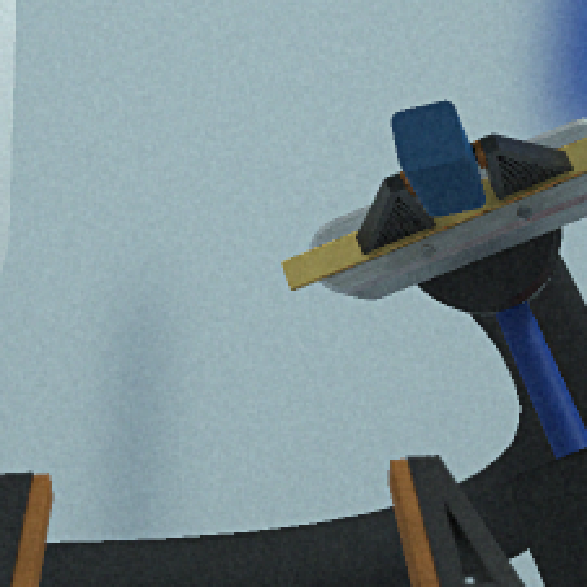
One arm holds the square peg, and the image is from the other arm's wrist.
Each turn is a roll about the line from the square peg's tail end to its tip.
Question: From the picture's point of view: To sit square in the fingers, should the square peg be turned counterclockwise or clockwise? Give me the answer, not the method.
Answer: Counterclockwise
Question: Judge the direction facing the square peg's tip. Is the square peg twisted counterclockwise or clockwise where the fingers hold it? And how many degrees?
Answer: Clockwise, 11 deg
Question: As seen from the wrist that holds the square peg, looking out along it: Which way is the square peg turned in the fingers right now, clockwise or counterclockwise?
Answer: Counterclockwise
